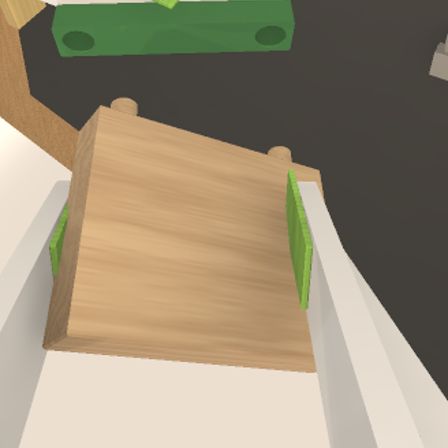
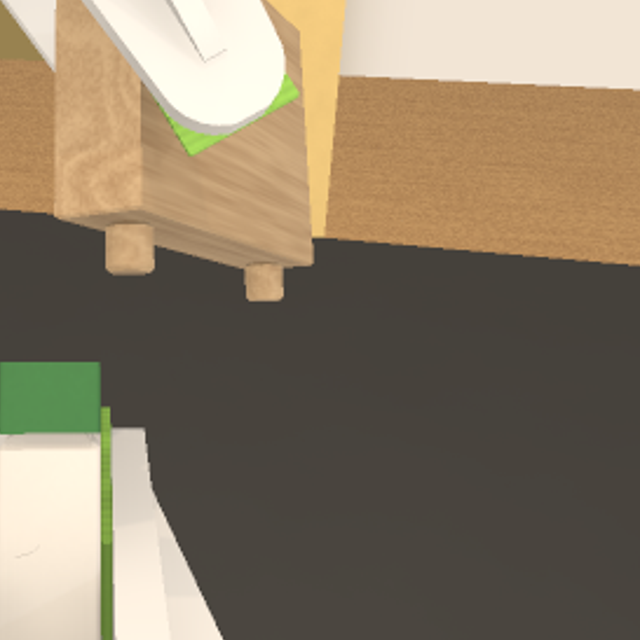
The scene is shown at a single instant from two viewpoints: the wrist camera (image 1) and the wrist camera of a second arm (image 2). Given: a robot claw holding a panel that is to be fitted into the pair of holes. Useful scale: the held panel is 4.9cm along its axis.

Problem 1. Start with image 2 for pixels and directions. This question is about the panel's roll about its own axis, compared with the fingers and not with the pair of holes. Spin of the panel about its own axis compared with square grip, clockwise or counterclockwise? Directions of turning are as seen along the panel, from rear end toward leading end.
Clockwise
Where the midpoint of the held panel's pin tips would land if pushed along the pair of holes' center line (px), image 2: (210, 372)
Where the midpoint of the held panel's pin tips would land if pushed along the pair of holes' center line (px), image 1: (205, 89)
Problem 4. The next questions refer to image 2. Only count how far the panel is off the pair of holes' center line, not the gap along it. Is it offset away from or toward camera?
Away
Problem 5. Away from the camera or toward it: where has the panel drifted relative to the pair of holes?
Away from it
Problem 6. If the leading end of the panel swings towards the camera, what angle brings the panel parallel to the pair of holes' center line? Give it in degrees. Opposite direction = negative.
1
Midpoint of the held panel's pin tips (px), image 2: (207, 288)
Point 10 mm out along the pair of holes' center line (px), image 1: (174, 73)
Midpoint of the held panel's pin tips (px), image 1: (207, 128)
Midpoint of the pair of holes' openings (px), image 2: (61, 371)
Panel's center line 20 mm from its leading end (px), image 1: (208, 206)
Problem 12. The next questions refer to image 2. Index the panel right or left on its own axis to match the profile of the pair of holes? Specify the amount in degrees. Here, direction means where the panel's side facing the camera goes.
32° right
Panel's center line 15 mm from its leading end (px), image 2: (203, 187)
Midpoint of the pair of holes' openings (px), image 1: (175, 39)
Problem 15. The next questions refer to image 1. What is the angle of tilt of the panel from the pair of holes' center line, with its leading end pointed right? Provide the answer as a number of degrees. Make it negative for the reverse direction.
1
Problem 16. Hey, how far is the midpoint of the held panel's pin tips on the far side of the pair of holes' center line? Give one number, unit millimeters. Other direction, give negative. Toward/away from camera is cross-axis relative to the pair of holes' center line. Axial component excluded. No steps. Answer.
20.5
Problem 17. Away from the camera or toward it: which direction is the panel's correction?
Toward the camera.
